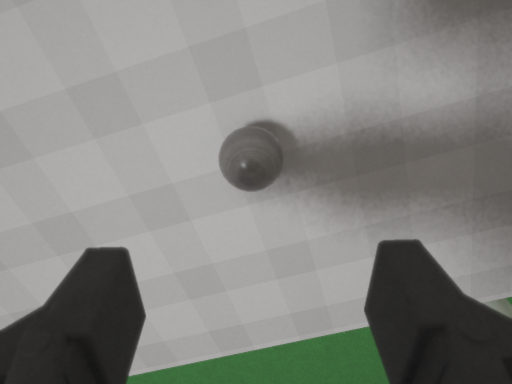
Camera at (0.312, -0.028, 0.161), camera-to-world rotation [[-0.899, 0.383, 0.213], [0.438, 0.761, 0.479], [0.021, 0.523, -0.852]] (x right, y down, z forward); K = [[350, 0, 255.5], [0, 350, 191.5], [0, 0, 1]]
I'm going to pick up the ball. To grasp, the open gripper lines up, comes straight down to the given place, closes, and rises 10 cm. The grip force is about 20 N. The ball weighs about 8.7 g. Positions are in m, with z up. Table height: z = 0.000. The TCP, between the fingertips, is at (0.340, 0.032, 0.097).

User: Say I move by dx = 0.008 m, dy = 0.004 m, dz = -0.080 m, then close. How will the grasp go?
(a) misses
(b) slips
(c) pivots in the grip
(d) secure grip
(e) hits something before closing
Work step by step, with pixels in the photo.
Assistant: Open fingertips: (176, 165) and (305, 162)
Their height above the table: 0.017 m
Way in: clear.
The fingers overlap it by 0.013 m from their tips.
Width at the pads: 0.029 m
Once gripped, the pads press on it about 10° from head-on.
Weight: about 8.7 g
Center of mass: (251, 159), 0.001 m horizontally from the middle of where it's gripped
The pads can hold that.
Answer: d

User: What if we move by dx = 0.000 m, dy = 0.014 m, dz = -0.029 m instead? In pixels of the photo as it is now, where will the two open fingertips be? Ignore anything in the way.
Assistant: (185, 248) and (356, 243)

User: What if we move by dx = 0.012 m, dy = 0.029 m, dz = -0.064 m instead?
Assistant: (191, 228) and (319, 224)

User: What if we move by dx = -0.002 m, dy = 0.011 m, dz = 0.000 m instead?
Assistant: (169, 307) and (388, 301)
